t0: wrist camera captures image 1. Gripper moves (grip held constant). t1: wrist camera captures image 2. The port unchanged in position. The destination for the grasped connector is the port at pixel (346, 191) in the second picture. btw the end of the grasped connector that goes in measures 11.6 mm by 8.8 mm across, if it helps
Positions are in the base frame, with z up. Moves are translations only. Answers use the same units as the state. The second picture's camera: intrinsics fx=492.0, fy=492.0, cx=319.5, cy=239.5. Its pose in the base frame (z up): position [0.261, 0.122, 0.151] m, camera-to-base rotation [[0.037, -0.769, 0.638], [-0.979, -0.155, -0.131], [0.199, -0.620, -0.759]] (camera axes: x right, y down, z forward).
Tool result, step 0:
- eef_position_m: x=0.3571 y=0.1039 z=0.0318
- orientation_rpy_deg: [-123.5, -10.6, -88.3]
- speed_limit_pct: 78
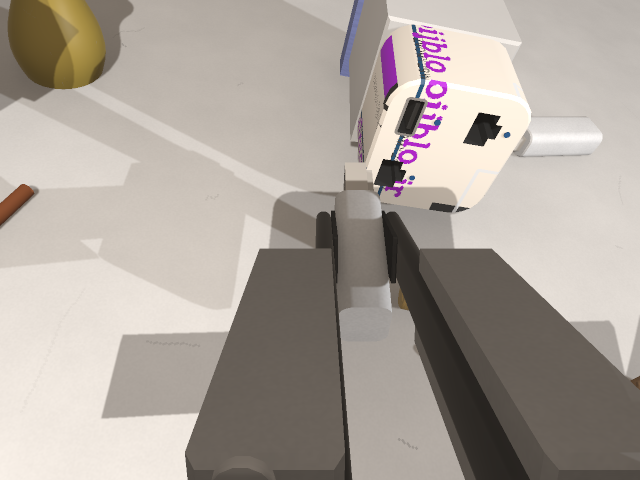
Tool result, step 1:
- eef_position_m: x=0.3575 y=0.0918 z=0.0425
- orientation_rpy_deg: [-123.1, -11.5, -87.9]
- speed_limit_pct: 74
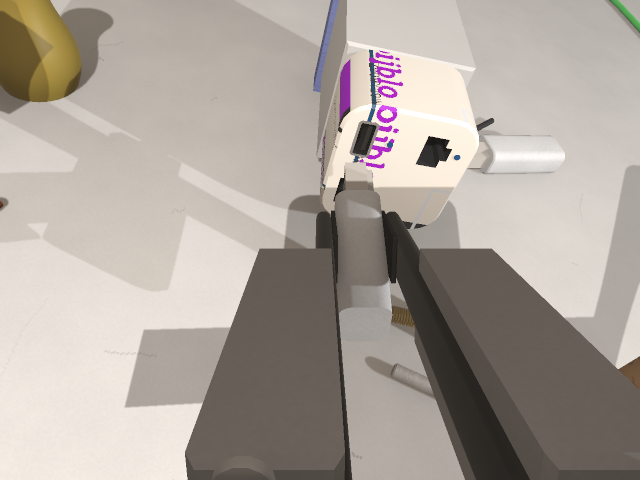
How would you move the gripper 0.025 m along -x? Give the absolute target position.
x=0.3325 y=0.0918 z=0.0425
